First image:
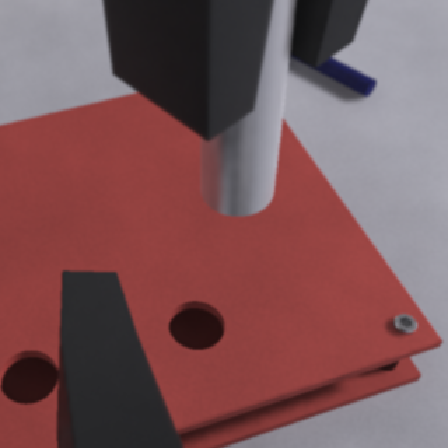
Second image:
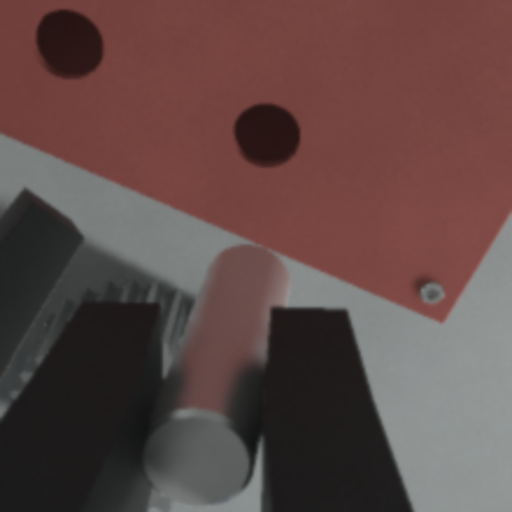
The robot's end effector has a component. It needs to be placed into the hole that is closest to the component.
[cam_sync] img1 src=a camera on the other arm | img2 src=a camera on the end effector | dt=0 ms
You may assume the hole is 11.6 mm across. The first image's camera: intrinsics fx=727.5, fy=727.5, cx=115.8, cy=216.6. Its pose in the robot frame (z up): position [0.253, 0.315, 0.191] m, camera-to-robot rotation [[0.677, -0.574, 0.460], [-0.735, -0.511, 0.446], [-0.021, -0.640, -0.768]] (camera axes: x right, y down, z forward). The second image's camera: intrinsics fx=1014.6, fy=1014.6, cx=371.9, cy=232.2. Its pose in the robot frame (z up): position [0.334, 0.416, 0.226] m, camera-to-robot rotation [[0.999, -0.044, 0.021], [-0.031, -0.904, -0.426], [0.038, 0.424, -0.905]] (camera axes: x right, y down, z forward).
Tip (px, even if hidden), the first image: (236, 190)
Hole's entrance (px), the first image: (196, 324)
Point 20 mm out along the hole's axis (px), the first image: (203, 267)
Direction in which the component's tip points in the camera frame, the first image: [0.09, 0.64, 0.76]
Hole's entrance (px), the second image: (266, 135)
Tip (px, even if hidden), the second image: (248, 281)
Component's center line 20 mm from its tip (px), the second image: (227, 356)
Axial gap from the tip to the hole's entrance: 45 mm
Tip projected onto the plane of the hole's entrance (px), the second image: (267, 160)
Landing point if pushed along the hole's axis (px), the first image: (213, 338)
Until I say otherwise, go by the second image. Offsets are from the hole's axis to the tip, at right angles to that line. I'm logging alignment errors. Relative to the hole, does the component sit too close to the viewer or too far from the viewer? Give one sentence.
It sits too far from the viewer.
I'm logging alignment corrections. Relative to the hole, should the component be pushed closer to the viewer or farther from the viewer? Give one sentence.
It should be pushed closer to the viewer.
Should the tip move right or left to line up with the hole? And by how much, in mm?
Left, 1 mm
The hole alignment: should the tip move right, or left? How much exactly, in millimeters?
Left, 1 mm
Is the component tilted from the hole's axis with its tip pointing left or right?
Right
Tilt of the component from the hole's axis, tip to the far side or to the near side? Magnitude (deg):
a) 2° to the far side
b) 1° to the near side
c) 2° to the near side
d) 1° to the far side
a
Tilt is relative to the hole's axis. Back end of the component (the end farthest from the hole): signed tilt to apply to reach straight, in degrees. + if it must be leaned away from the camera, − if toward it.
2°
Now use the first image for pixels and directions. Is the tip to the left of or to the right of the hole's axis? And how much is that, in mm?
Right, 4 mm
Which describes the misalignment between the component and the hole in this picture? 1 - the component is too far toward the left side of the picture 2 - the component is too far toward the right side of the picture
2
